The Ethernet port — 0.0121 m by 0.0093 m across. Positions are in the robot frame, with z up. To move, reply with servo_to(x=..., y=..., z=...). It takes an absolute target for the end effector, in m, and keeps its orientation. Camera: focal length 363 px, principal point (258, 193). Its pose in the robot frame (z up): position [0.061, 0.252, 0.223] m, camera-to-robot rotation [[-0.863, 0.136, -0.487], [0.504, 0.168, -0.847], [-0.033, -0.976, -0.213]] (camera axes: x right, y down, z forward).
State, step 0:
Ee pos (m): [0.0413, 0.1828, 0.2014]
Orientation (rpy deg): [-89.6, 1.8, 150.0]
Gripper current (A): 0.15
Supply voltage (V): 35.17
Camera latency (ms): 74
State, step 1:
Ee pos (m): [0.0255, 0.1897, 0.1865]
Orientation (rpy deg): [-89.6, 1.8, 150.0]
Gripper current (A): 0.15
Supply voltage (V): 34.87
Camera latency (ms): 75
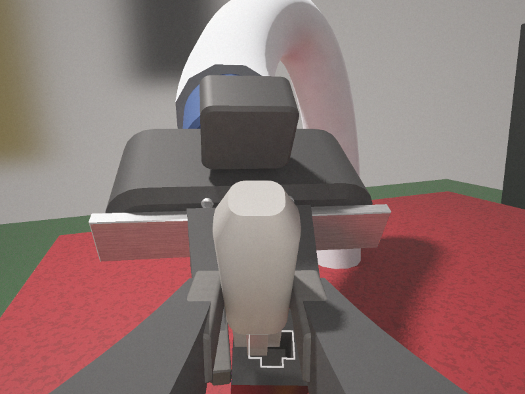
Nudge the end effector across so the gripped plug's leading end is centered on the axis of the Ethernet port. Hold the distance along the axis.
servo_to(x=0.0214, y=0.1917, z=0.1862)
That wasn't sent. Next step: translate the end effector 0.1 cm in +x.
servo_to(x=0.0265, y=0.1897, z=0.1865)
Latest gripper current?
0.15 A
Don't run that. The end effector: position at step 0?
[0.0413, 0.1828, 0.2014]
